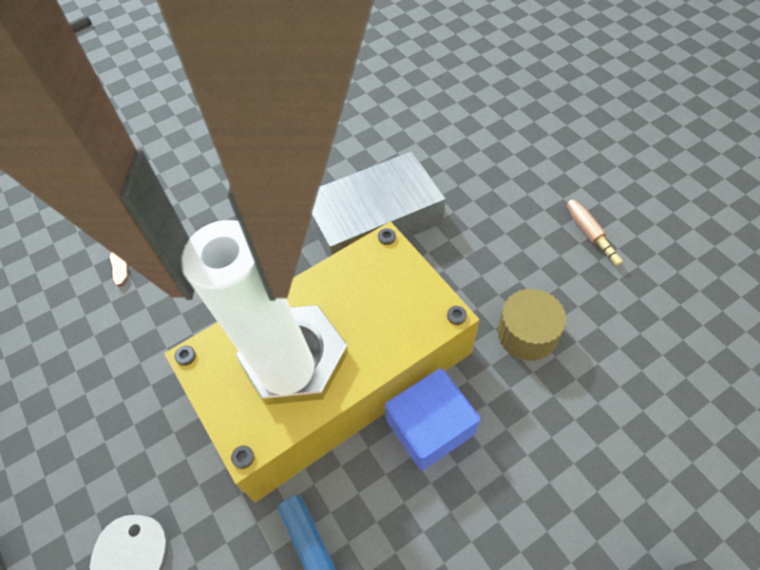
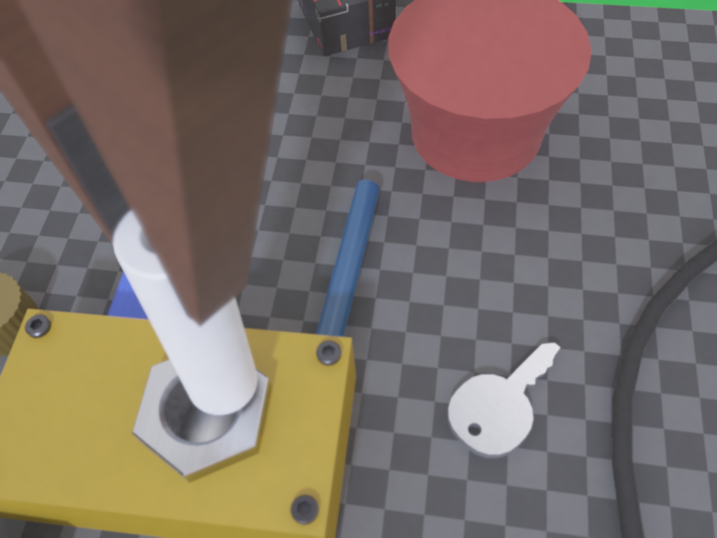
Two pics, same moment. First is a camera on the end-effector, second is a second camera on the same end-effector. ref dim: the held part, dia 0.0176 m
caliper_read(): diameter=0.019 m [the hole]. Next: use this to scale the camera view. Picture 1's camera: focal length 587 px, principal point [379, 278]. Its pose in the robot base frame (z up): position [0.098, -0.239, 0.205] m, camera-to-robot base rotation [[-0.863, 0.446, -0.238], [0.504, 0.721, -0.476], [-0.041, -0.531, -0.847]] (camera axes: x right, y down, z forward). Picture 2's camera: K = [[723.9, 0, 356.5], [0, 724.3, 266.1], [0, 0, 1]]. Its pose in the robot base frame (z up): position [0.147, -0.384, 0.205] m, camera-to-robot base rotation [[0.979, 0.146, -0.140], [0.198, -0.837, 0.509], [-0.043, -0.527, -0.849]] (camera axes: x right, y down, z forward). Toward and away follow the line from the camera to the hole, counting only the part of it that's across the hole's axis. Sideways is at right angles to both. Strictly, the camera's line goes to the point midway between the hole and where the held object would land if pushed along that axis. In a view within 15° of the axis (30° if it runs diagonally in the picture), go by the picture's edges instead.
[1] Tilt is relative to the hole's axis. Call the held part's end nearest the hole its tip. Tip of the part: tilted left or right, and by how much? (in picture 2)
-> Left by 2°
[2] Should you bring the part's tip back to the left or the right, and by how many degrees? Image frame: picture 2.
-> The right, 2°
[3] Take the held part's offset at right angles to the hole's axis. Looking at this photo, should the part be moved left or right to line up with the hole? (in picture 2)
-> It should be moved left.
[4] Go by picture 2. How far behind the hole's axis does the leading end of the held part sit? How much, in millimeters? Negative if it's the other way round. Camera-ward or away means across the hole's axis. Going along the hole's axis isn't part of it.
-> 1.4
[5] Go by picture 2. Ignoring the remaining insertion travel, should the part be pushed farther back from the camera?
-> No.
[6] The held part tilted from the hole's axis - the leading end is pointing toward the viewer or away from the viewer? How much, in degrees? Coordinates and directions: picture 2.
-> Away, 2°
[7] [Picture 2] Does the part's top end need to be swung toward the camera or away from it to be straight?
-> The top end needs to be swung away from the camera.
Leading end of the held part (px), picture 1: [286, 367]
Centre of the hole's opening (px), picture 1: [291, 349]
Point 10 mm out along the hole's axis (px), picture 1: [285, 335]
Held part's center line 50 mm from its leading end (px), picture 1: [241, 289]
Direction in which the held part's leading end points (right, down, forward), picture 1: [0.08, 0.51, 0.86]
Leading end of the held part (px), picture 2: [222, 381]
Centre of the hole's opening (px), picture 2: [200, 404]
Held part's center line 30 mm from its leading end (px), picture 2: [201, 328]
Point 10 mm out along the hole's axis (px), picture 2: [191, 389]
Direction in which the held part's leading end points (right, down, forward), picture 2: [0.00, 0.52, 0.85]
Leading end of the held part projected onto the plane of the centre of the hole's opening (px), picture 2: [224, 384]
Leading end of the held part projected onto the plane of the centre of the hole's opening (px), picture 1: [287, 370]
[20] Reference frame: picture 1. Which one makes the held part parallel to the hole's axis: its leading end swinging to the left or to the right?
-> Left
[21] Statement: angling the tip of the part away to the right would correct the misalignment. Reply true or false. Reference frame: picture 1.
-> false
